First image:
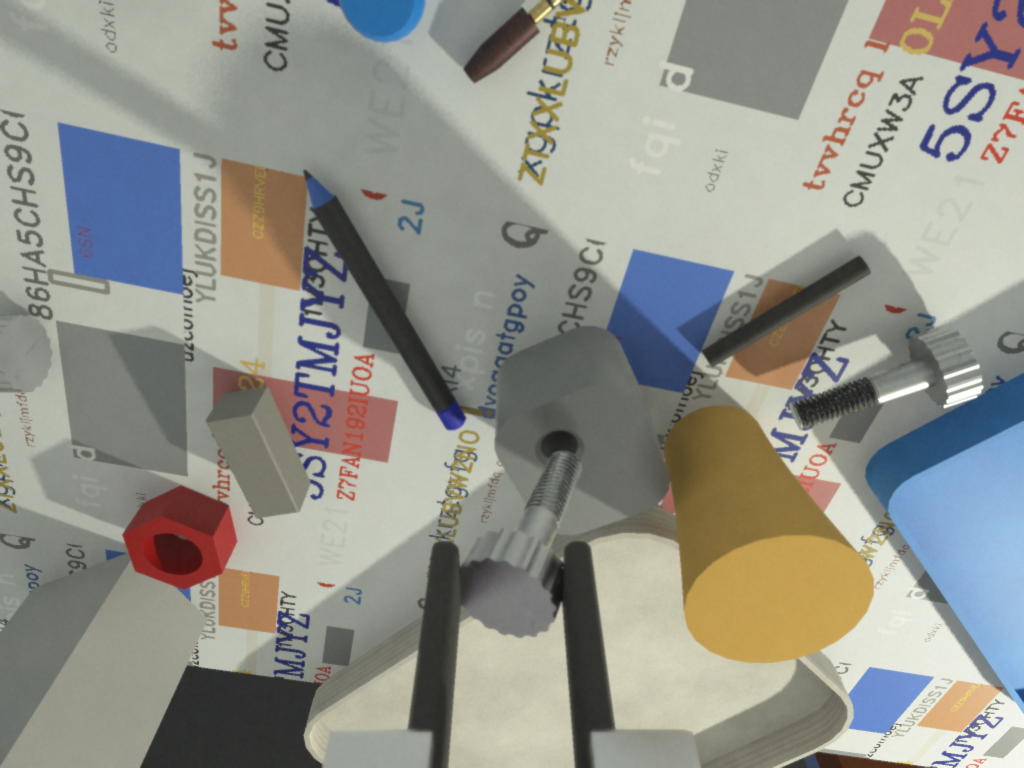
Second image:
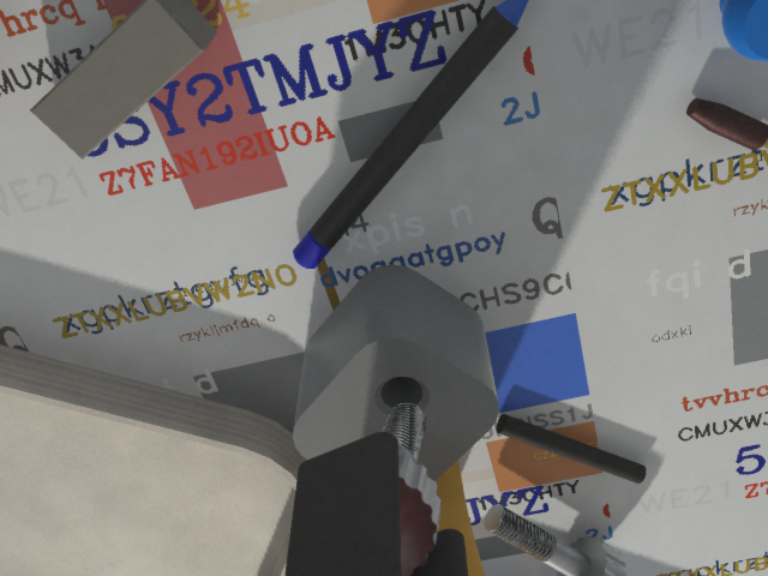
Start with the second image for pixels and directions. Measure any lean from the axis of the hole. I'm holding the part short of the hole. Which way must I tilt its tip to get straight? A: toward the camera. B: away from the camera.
A
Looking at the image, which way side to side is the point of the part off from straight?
Right
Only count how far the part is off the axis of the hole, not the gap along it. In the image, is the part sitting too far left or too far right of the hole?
Right
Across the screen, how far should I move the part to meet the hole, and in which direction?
1.2 mm to the left
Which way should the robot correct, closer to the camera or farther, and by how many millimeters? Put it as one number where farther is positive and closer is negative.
-0.8 mm
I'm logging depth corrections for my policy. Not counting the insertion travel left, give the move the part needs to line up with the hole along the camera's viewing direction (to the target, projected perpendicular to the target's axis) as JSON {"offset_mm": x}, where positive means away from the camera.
{"offset_mm": -0.8}
